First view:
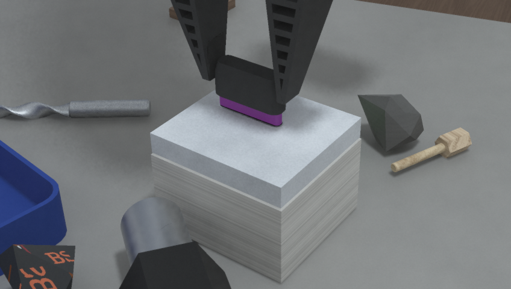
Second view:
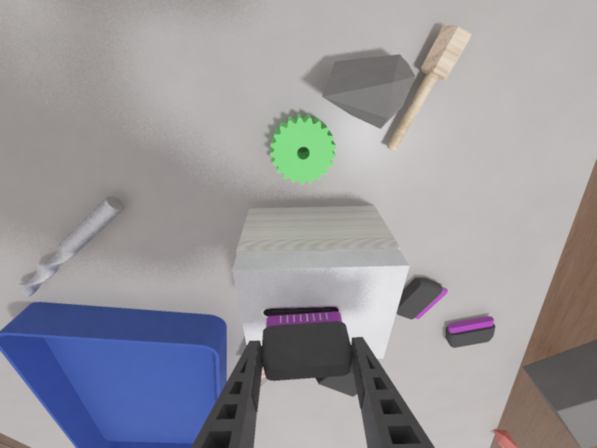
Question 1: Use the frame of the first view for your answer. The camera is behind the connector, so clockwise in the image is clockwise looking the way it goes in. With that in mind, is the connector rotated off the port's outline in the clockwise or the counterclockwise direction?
It's rotated off in the counterclockwise direction.

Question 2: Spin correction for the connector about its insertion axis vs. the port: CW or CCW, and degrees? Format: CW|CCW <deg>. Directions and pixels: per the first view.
CW 1.7

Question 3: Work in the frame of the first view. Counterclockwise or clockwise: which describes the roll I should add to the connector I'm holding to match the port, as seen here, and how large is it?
Clockwise, 1.7°.

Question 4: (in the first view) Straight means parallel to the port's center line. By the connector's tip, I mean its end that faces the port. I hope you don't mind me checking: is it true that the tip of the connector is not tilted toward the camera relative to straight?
Yes

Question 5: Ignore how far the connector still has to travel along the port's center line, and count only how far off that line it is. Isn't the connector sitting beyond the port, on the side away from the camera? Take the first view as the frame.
No
